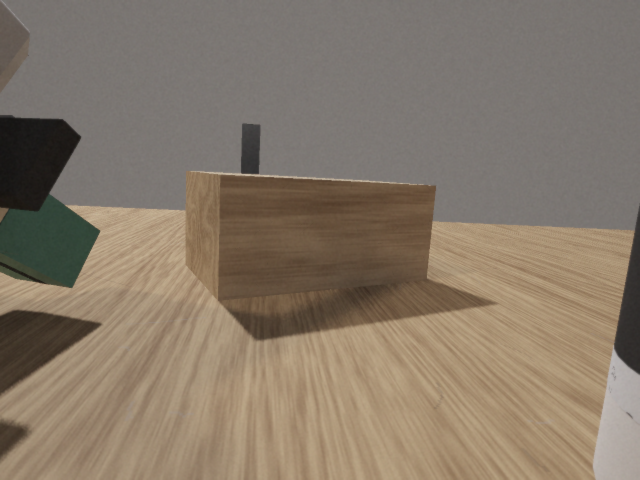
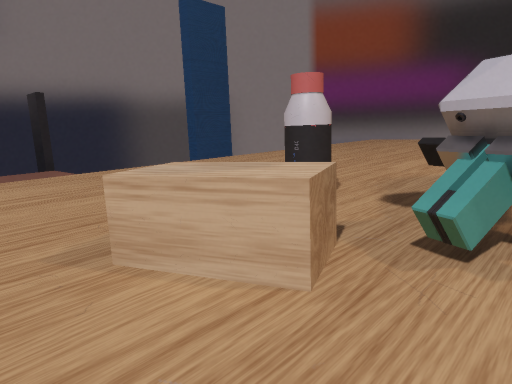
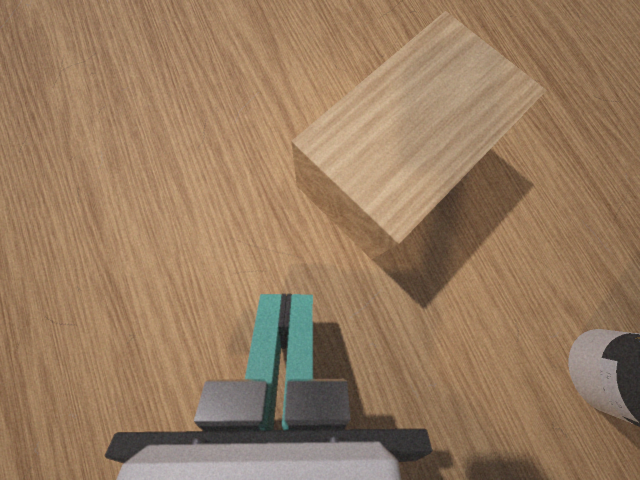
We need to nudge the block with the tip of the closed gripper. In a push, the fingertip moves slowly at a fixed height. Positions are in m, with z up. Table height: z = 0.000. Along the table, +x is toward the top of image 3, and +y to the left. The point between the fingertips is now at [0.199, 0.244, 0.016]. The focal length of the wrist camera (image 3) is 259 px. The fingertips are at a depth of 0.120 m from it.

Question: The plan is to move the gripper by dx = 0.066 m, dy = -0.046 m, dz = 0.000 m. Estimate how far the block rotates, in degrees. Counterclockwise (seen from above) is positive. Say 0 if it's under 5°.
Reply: 0

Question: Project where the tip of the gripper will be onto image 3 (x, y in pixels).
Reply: [378, 174]

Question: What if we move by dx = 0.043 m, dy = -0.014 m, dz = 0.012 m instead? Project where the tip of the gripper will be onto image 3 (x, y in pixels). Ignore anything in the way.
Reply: [318, 209]
